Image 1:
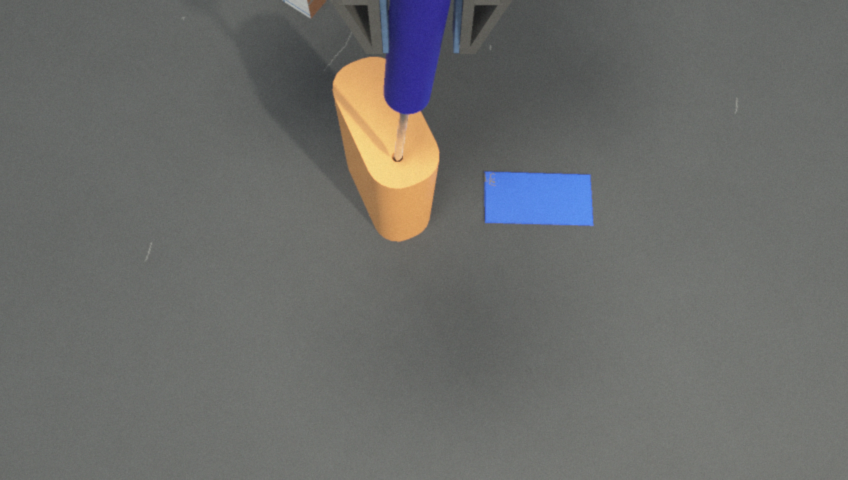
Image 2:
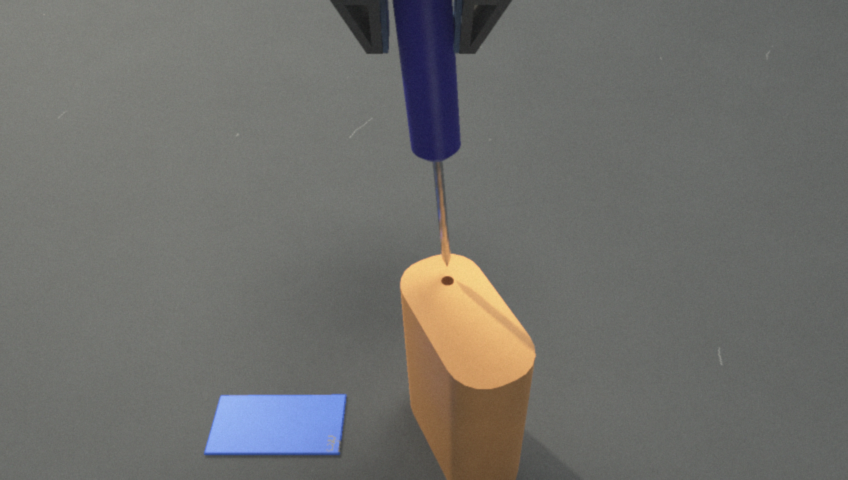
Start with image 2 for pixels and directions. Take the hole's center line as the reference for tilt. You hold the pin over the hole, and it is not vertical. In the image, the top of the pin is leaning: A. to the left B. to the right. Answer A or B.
A

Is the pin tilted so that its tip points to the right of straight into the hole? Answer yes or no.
yes

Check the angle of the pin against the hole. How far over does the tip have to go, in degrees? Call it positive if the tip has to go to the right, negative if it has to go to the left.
-3°

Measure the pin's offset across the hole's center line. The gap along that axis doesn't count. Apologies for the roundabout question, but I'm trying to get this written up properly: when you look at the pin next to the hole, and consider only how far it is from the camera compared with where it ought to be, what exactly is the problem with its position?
It's too far from the camera

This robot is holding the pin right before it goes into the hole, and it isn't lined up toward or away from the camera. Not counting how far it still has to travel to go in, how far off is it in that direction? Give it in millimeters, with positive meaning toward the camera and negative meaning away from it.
-2.3 mm

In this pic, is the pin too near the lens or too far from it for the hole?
Too far
